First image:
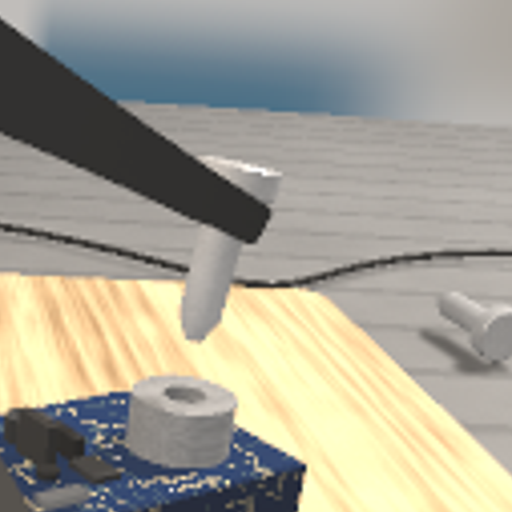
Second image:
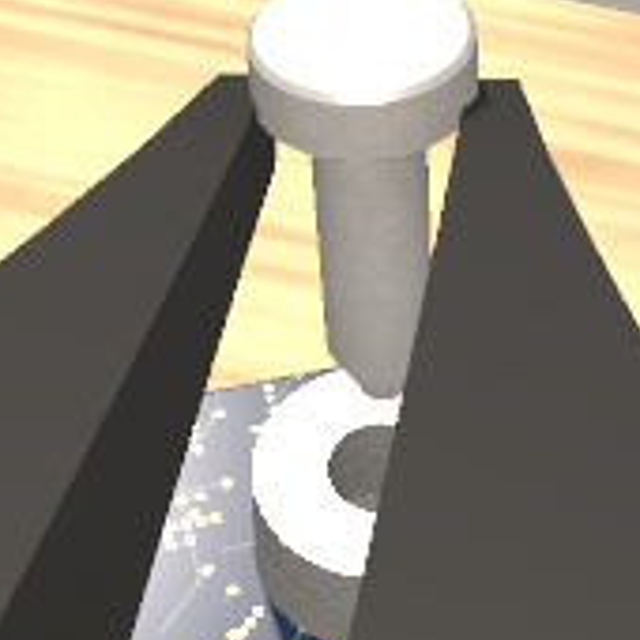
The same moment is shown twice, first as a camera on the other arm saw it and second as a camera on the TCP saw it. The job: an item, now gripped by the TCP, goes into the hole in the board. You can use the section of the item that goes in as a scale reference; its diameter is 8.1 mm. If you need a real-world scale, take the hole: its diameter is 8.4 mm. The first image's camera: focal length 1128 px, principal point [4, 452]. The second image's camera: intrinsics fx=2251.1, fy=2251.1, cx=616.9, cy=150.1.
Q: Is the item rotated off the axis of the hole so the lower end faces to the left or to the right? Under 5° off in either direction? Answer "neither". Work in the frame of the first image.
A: Left

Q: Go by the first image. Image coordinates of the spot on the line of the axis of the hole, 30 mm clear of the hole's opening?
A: [207, 243]

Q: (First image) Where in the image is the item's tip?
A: [192, 340]

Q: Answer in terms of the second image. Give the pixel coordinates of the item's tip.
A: [384, 385]

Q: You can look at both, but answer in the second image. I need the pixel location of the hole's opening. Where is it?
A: [380, 467]

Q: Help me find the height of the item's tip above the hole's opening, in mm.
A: 11.1

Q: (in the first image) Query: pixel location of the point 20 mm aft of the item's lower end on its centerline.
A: [221, 236]

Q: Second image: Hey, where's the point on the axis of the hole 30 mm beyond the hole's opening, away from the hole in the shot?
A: [391, 226]

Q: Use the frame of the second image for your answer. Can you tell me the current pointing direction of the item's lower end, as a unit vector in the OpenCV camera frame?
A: [-0.02, 0.78, 0.62]

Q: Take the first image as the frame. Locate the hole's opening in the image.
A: [184, 394]

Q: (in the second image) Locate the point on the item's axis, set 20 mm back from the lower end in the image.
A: [371, 181]

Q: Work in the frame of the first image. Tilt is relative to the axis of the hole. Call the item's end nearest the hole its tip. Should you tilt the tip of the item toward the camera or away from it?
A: away

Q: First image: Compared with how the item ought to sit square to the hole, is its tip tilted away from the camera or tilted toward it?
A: Toward it

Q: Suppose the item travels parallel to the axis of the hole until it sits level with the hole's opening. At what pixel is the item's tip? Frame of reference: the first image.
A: [184, 394]

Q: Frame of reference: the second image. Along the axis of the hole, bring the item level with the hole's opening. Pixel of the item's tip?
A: [380, 467]
